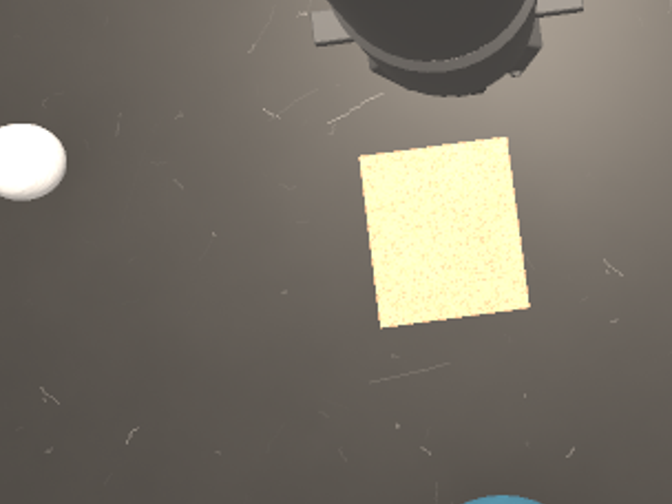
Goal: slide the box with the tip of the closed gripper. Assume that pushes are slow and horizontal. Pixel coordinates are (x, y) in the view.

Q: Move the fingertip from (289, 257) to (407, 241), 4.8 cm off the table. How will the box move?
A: It slides along with almost no turn.
